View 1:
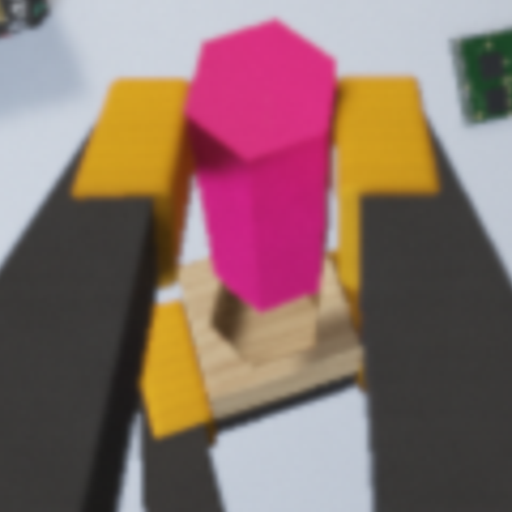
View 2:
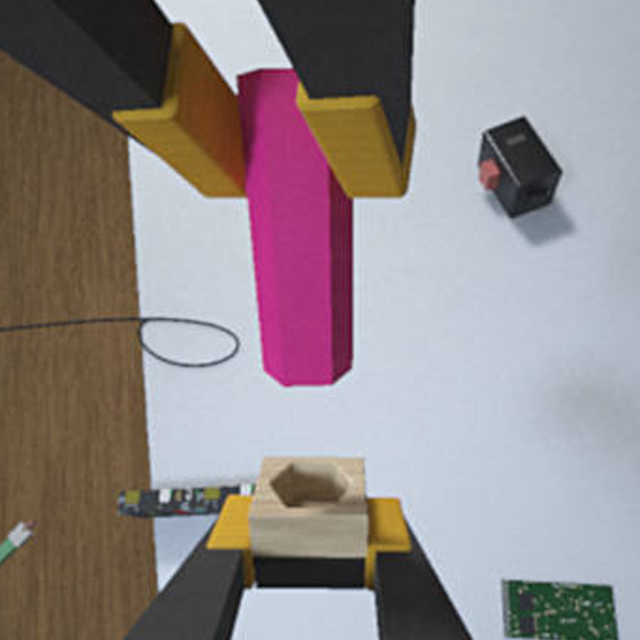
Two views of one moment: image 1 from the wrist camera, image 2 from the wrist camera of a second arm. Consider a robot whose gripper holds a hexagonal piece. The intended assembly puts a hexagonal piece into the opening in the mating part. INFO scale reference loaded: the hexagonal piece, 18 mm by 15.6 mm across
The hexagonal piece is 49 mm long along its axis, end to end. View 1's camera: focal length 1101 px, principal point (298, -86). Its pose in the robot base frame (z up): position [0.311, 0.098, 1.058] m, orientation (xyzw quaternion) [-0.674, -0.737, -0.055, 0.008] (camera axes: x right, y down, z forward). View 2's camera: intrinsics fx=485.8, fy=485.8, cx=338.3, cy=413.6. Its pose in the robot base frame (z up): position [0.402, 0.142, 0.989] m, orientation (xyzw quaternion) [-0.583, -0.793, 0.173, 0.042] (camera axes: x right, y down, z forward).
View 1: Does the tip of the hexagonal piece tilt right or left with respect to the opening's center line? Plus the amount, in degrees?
right, 1.1°

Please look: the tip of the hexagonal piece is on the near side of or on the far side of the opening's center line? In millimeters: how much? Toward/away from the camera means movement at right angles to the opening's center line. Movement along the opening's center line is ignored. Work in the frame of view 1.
near side, 2.5 mm

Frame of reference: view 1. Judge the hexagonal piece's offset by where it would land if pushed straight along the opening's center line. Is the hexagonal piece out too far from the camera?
No
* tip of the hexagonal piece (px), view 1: (271, 251)
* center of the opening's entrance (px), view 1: (267, 306)
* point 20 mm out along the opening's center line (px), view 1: (266, 260)
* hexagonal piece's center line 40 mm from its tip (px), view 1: (264, 121)
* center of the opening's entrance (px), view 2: (311, 483)
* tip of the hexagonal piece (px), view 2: (308, 369)
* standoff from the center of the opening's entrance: 30.0 mm
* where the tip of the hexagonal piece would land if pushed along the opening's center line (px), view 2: (310, 490)
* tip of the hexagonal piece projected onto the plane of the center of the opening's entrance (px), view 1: (272, 321)

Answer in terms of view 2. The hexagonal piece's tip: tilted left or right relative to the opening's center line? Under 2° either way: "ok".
ok

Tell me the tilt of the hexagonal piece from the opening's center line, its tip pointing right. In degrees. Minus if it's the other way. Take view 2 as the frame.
1.1
